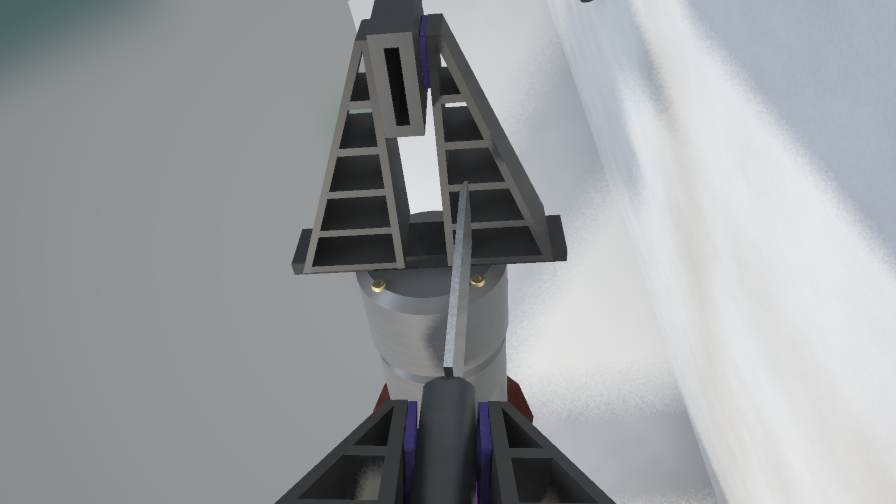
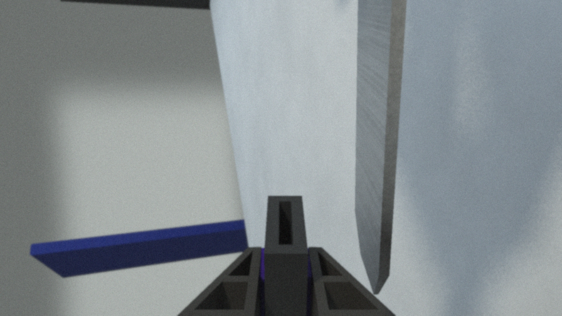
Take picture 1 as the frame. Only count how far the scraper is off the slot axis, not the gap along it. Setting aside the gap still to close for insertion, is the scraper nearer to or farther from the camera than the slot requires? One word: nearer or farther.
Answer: farther
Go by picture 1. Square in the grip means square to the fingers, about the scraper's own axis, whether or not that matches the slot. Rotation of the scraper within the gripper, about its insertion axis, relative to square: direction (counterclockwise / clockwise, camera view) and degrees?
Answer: counterclockwise, 6°
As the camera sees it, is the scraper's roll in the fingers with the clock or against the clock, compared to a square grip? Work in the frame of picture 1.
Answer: against the clock
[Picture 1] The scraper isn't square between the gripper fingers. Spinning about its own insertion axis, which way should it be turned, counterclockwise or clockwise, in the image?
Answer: clockwise
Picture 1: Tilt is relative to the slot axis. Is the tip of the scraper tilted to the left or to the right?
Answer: The tip is tilted to the right.
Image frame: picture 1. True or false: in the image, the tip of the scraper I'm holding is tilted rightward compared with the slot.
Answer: True
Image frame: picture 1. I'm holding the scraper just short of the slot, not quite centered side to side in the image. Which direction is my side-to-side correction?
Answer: Leftward.
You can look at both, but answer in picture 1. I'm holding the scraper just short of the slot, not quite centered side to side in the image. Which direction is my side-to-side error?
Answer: Rightward.
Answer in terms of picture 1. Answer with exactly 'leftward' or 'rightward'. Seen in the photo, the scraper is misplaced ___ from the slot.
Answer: rightward
